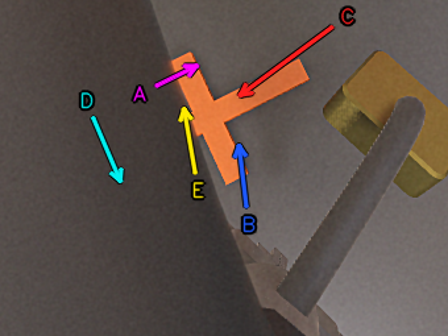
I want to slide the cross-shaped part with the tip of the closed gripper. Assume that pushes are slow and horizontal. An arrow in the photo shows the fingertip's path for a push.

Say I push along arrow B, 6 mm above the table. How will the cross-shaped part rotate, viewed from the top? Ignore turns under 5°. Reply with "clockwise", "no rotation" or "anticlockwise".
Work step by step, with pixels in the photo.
The push goes from (246, 206) to (239, 145).
In the photo, it goes mostly up.
The center of mass is at (209, 117).
The push's line passes right of the center of mass.
Pushing up, right of the center of mass, turns it counterclockwise.
Answer: anticlockwise
